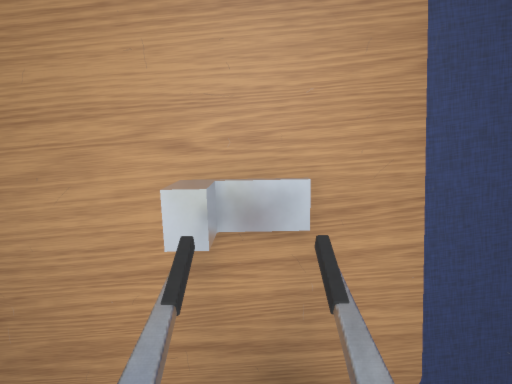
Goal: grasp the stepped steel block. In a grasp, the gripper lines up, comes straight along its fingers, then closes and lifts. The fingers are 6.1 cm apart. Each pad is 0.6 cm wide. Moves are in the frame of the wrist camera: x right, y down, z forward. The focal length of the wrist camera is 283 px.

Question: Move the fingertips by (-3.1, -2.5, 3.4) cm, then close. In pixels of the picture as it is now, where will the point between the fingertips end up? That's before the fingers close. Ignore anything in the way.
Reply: (204, 192)

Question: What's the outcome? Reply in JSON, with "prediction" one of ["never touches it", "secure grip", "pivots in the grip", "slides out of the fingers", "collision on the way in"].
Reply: {"prediction": "secure grip"}

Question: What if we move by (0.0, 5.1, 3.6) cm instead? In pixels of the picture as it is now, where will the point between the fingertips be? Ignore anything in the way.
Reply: (255, 312)

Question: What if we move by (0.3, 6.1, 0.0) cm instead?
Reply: (261, 361)

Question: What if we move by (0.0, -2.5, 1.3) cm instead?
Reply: (254, 191)

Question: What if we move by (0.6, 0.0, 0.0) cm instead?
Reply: (267, 241)

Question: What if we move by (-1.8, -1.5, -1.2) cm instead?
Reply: (216, 214)

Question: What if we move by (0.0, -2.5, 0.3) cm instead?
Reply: (254, 191)

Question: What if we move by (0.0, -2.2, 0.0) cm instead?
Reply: (254, 197)
